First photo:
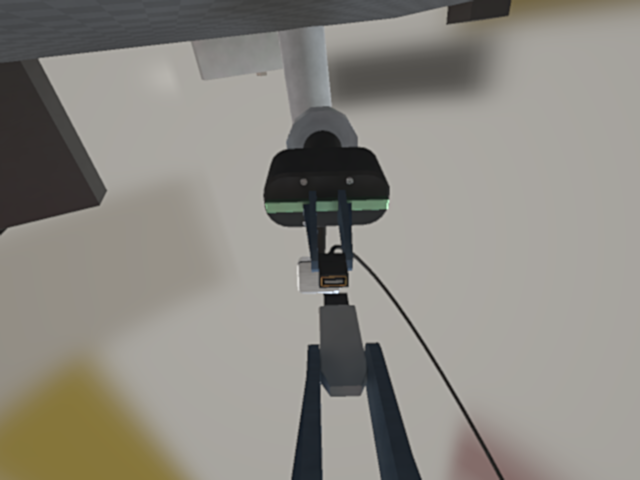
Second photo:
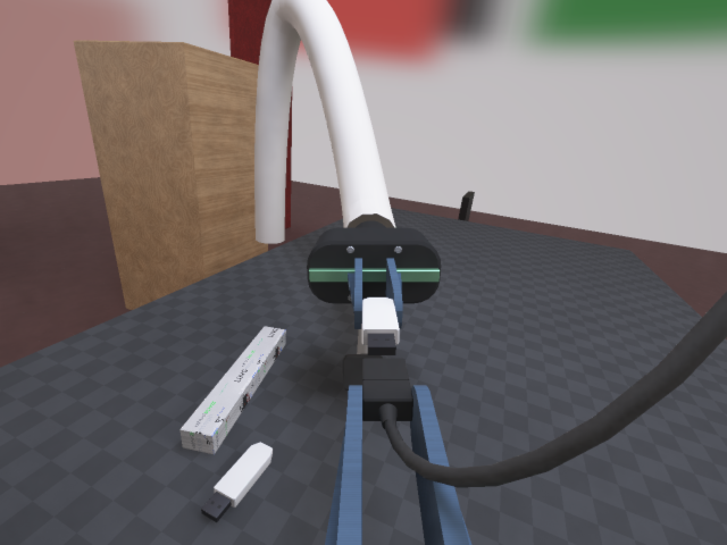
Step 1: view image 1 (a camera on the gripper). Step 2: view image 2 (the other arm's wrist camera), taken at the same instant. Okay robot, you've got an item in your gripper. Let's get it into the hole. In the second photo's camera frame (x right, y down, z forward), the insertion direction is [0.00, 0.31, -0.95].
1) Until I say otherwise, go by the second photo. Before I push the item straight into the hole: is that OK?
Yes. It's lined up and straight, so guide it straight in.
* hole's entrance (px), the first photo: (333, 281)
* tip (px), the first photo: (335, 295)
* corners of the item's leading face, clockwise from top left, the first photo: (323, 292), (347, 291), (347, 299), (323, 299)
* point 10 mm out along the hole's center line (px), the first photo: (334, 292)
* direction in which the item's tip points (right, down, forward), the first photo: [-0.02, -0.46, 0.89]
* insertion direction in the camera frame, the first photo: [-0.02, -0.45, 0.89]
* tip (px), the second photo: (381, 351)
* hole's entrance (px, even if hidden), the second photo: (383, 368)
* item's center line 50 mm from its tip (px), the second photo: (377, 304)
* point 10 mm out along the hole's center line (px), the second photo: (382, 354)
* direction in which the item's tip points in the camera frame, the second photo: [0.00, 0.31, -0.95]
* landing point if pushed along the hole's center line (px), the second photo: (383, 368)
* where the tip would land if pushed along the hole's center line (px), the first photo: (333, 281)
